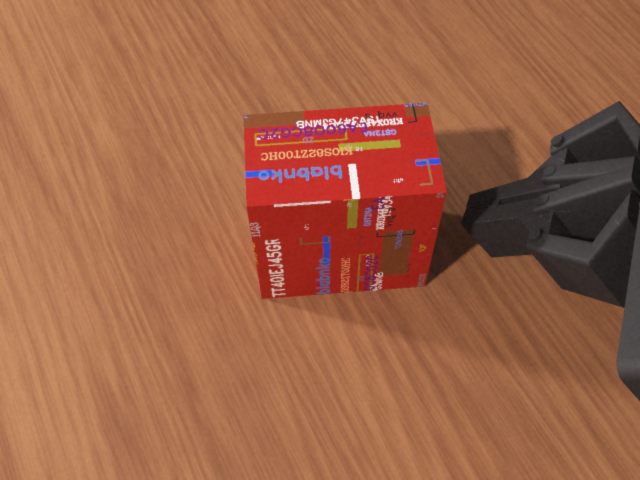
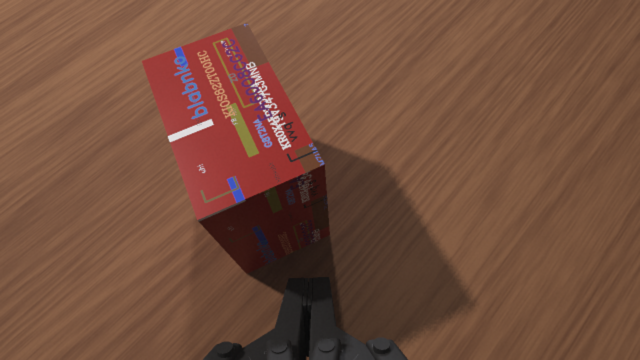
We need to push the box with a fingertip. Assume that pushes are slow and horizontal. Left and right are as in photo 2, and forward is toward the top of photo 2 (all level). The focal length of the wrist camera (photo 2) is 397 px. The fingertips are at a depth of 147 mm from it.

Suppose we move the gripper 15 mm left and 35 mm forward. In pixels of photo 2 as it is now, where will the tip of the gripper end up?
[274, 214]

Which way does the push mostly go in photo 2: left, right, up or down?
up

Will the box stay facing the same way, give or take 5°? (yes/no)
yes
